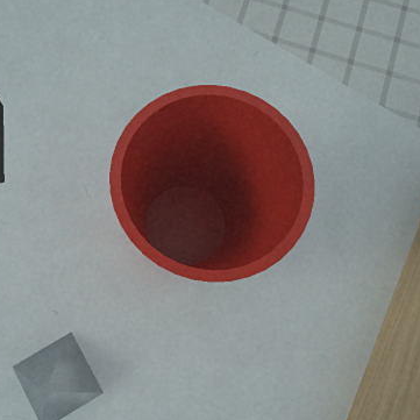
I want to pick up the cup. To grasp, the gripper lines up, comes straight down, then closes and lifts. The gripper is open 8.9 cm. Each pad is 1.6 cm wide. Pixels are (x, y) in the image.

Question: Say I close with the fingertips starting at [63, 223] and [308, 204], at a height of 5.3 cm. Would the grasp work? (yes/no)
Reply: yes
